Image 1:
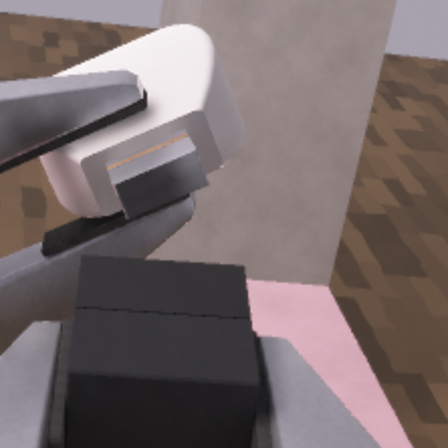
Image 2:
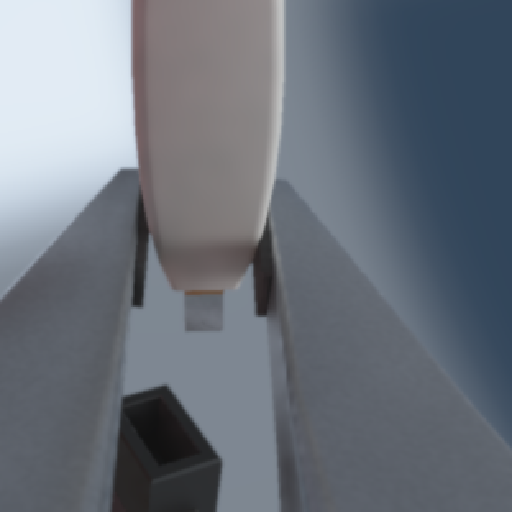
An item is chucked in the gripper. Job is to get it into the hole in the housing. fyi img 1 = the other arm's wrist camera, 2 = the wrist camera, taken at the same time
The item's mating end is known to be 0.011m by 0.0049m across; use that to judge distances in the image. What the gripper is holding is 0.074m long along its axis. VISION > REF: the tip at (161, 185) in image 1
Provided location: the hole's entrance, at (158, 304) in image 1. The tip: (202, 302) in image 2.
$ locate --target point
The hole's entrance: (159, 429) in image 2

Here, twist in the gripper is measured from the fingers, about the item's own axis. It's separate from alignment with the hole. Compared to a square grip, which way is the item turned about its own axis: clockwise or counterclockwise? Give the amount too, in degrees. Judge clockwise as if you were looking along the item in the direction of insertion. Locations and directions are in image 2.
3 degrees counterclockwise
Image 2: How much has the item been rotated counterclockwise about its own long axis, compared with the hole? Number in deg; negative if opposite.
-26
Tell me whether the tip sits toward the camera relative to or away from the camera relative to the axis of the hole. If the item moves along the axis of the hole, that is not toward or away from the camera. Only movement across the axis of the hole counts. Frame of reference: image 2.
Away
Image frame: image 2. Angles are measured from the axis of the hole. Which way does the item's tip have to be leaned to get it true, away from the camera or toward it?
Toward
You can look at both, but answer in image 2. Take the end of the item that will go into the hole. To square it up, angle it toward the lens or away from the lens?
Toward the lens
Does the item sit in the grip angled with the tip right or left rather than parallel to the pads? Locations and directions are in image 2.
Right
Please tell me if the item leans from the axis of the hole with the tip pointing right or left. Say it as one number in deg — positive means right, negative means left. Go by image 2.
4
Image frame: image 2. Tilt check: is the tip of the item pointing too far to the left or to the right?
right
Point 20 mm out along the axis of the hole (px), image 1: (158, 226)
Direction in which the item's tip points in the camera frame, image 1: [0.06, 0.36, -0.93]
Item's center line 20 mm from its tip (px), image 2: (202, 188)
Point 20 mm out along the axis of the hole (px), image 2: (168, 318)
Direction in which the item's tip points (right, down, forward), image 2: [0.03, 0.78, 0.62]
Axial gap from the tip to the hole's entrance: 21.3 mm
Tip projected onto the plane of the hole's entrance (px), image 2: (190, 420)
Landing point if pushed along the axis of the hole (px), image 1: (161, 263)
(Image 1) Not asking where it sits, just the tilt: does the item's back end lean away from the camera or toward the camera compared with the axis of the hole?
Away
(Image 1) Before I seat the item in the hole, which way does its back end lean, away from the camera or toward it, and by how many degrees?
Away from the camera, by 8 degrees.
